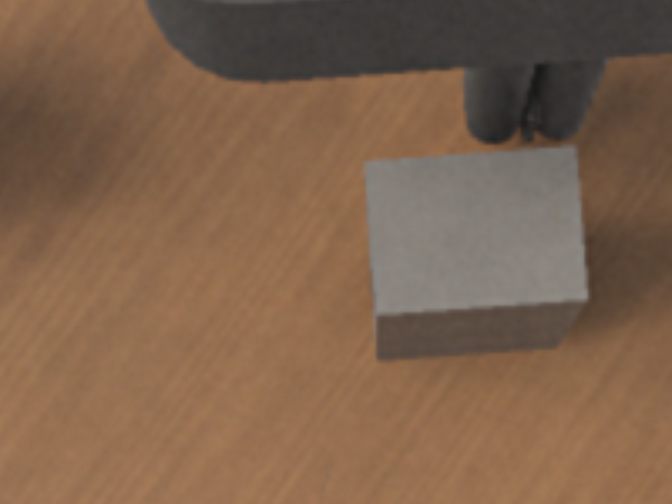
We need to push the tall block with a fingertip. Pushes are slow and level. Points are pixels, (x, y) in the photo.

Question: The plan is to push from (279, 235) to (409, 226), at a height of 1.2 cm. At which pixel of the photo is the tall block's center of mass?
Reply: (468, 262)

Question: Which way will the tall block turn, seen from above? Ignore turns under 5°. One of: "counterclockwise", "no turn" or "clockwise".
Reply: clockwise
